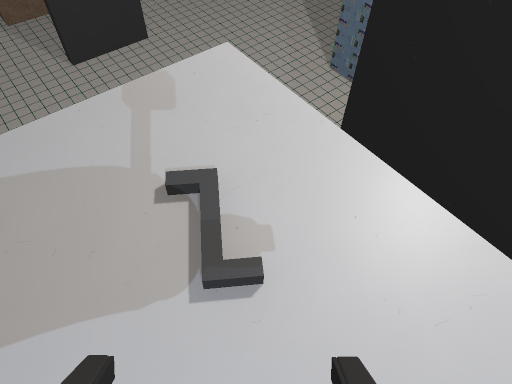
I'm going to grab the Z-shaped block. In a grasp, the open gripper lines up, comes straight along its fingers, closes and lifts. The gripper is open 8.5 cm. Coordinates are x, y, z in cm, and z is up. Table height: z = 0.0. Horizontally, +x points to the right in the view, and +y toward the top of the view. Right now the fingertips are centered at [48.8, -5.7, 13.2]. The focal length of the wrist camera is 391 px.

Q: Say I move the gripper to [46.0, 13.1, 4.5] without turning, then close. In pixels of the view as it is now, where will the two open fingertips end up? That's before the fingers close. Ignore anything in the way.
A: [157, 159] and [256, 160]

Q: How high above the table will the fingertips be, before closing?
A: 4.5 cm

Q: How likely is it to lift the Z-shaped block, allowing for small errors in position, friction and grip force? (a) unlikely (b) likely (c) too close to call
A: a
